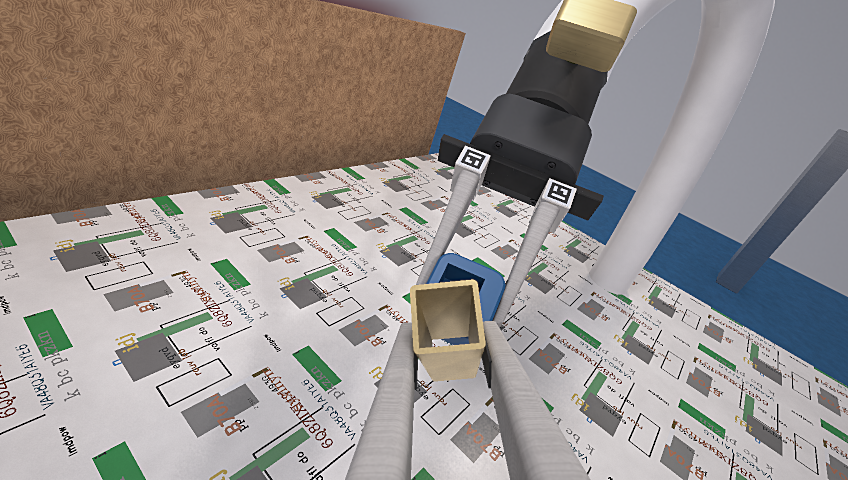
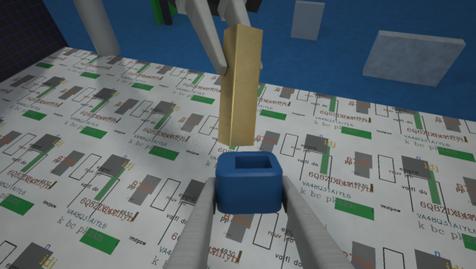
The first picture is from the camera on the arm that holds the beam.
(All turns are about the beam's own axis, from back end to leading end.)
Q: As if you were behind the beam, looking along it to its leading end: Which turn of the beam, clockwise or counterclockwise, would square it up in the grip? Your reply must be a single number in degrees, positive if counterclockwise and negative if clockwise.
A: -4
